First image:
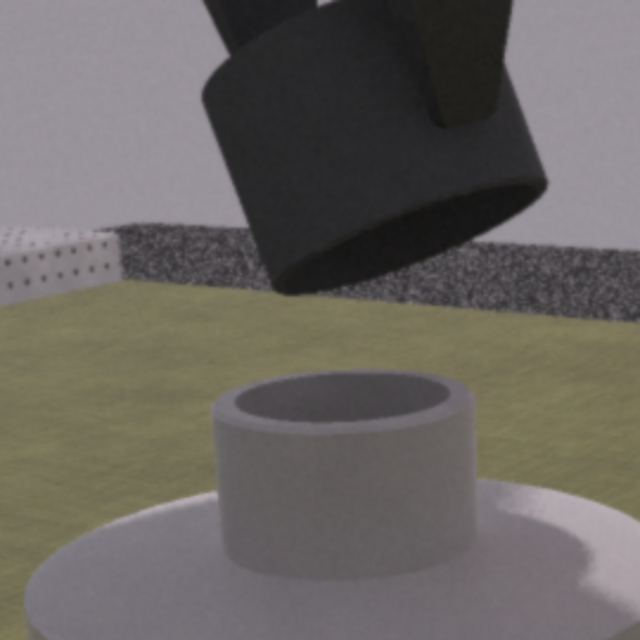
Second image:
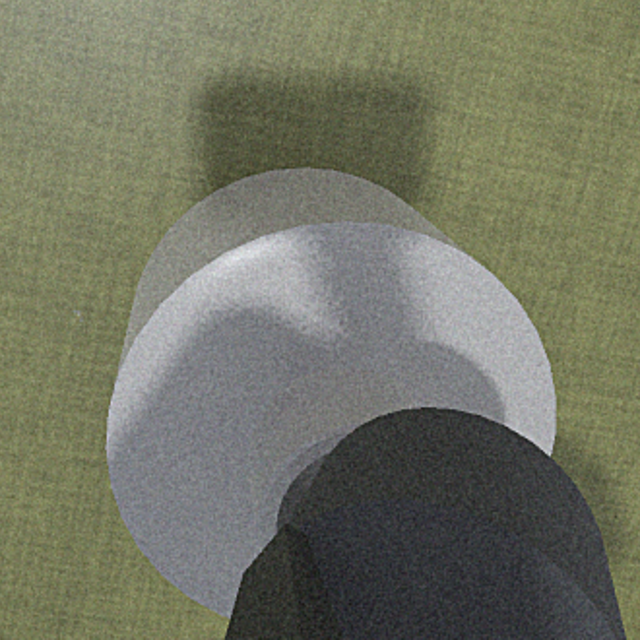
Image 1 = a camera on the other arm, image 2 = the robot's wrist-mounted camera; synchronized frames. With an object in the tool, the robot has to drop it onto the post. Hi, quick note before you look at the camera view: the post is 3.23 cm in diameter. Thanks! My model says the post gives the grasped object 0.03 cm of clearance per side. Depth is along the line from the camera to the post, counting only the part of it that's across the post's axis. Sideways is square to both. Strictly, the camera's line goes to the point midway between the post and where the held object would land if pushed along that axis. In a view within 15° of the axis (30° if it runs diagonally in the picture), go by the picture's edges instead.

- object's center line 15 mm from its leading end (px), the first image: (367, 123)
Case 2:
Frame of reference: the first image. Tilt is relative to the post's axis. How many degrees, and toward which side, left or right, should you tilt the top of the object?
18.0 degrees, right
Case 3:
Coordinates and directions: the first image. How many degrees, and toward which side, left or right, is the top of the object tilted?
18.0 degrees, left
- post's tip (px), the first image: (342, 396)
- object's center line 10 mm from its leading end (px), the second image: (439, 599)
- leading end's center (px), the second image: (446, 550)
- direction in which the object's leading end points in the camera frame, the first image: [0.35, 0.94, 0.04]
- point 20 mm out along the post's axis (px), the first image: (333, 229)
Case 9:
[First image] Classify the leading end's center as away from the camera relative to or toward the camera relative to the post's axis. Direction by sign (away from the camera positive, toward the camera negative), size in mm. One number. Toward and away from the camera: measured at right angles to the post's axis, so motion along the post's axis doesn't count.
6.0
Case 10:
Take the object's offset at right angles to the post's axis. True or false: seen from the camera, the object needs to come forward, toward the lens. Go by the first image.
True
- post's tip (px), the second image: (364, 523)
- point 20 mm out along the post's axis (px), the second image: (402, 634)
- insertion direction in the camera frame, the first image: [0.03, 0.94, 0.35]
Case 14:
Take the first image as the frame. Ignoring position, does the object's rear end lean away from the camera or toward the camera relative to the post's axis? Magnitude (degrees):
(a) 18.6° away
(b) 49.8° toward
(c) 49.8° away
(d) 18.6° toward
a
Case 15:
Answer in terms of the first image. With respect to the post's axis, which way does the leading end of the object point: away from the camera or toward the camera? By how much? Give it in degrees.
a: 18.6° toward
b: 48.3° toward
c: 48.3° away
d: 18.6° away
a
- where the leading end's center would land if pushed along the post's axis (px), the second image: (405, 465)
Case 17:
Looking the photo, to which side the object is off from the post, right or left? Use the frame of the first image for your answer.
Right
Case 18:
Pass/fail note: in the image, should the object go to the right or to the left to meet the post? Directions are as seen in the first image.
To the left
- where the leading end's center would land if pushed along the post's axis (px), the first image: (416, 382)
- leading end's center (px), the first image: (411, 240)
